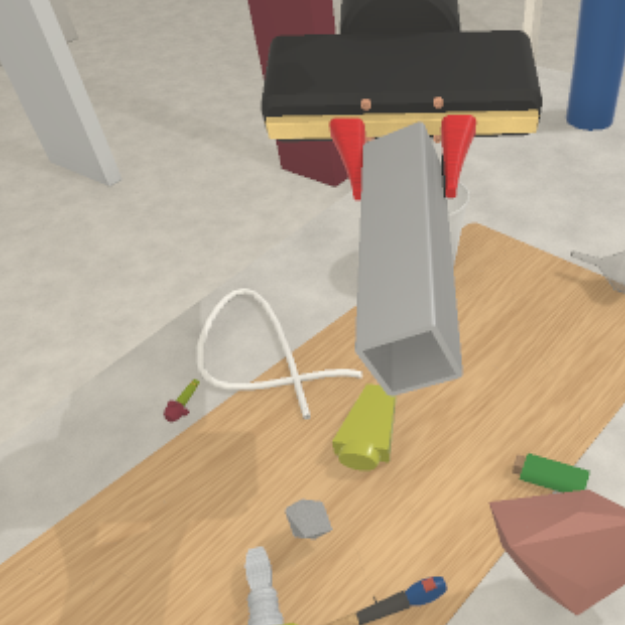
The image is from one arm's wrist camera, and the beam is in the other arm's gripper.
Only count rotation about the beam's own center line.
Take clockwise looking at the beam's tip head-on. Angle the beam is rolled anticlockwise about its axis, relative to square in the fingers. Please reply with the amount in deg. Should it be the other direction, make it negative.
21
